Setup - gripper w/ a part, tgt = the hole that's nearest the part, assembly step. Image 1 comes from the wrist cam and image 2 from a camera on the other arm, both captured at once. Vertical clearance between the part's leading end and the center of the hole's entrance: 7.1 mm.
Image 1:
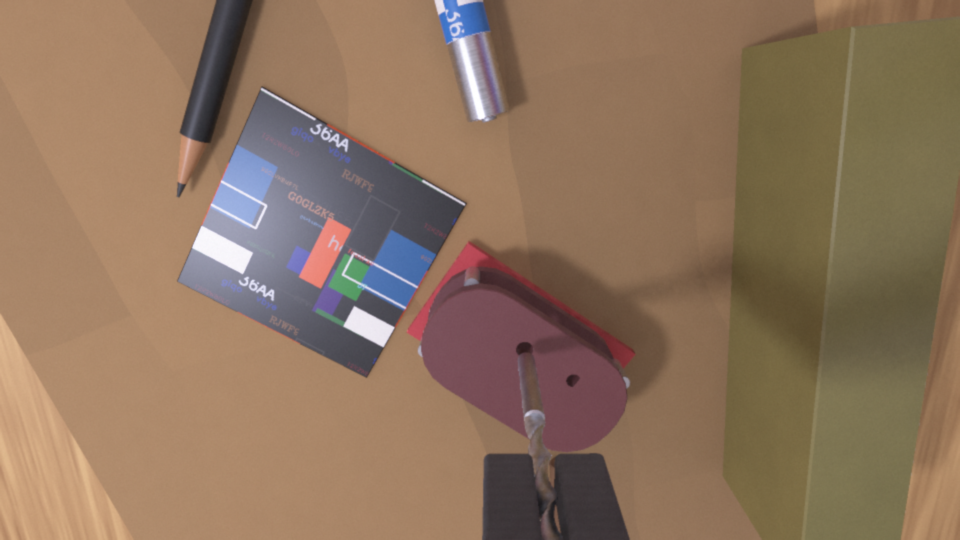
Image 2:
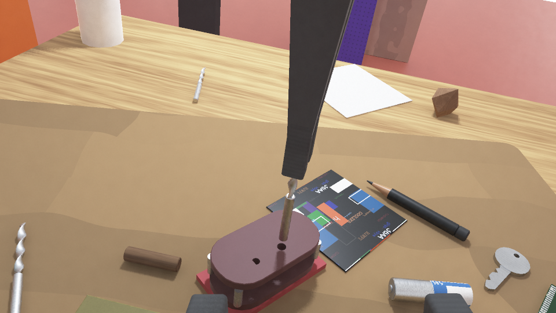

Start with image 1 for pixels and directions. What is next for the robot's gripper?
It's lined up and straight, so slide it straight in.
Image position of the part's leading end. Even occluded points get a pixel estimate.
[526, 359]
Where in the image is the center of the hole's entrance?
[524, 349]
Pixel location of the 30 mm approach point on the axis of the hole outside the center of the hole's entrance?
[531, 396]
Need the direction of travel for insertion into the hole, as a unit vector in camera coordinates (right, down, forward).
[0.02, -0.29, 0.96]
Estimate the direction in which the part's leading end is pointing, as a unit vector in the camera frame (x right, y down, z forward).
[0.02, -0.29, 0.96]
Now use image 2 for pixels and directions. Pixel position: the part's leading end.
[283, 238]
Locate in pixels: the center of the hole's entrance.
[281, 246]
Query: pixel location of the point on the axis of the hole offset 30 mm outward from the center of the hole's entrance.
[287, 211]
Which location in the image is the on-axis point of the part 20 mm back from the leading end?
[287, 214]
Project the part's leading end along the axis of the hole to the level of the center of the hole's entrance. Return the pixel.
[281, 246]
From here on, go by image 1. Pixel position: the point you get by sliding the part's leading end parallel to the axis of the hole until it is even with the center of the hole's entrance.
[524, 349]
